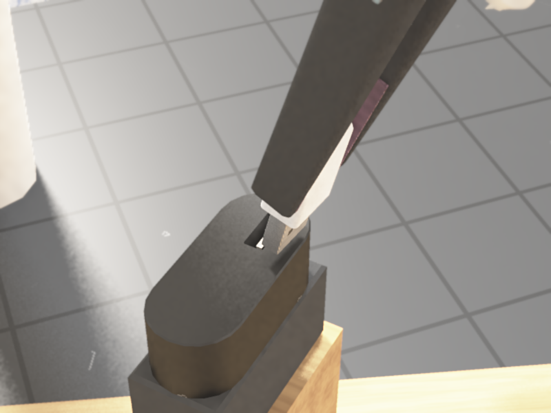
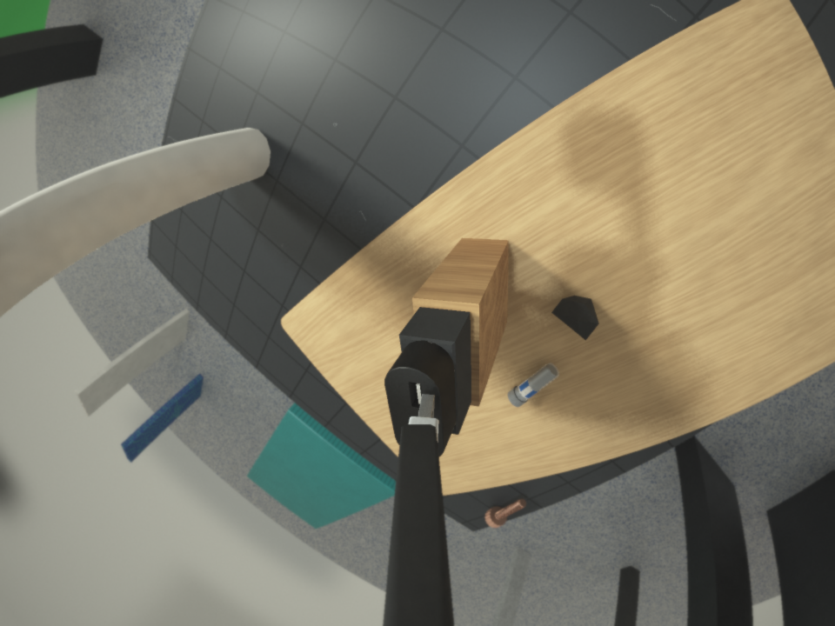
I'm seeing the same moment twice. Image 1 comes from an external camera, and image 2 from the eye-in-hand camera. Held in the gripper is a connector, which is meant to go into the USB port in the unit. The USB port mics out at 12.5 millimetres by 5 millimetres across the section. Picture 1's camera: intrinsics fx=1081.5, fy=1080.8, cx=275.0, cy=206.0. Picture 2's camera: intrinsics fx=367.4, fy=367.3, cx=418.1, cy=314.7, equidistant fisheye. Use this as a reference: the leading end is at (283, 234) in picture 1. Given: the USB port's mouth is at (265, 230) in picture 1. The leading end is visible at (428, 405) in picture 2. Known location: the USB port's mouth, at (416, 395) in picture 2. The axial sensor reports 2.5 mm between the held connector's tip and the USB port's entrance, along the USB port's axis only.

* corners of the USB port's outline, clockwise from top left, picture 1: (269, 210), (288, 217), (262, 250), (242, 243)
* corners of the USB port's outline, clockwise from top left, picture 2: (408, 381), (420, 383), (423, 408), (411, 406)
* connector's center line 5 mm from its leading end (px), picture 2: (426, 415)
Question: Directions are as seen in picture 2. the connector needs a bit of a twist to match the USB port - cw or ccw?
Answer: ccw
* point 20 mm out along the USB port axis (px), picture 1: (265, 163)
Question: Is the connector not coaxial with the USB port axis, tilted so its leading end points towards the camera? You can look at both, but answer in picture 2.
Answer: no
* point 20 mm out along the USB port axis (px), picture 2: (394, 434)
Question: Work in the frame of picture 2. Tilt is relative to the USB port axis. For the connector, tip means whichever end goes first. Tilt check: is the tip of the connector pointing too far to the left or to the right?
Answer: left
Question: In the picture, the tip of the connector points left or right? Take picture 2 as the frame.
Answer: left
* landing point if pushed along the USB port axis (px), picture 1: (283, 242)
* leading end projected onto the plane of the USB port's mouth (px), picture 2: (430, 401)
